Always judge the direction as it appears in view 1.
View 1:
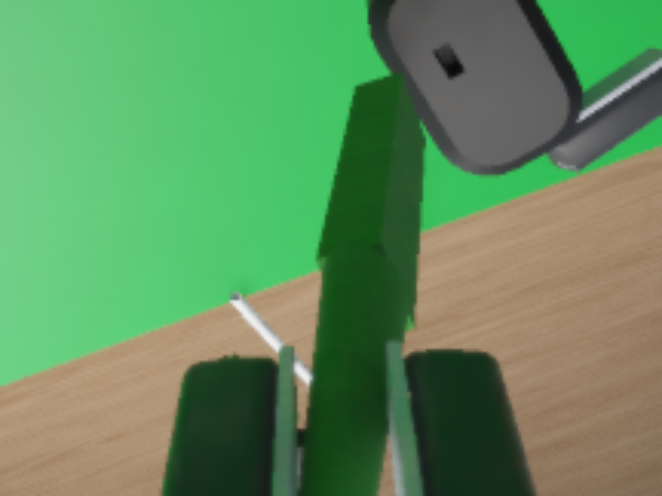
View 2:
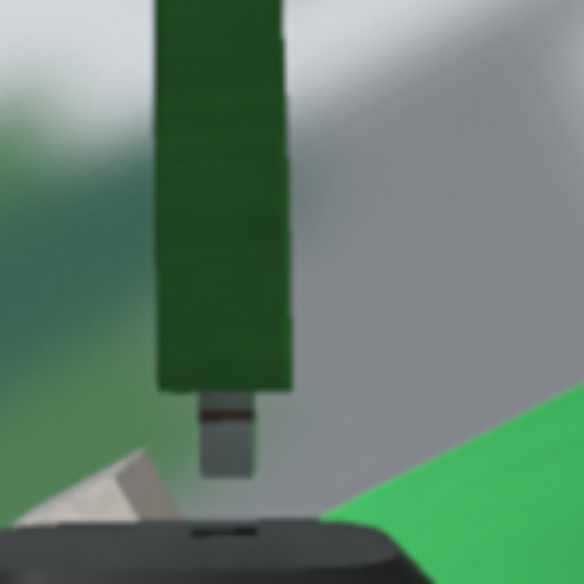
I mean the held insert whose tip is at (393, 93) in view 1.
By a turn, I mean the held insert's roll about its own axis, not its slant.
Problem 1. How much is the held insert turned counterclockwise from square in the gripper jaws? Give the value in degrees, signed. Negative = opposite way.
19
